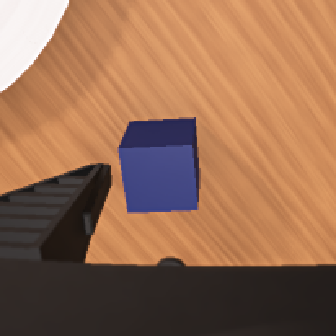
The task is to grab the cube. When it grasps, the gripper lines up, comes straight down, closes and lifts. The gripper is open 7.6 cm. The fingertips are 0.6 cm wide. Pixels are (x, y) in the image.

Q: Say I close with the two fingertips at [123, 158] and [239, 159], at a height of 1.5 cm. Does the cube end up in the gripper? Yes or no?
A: Yes
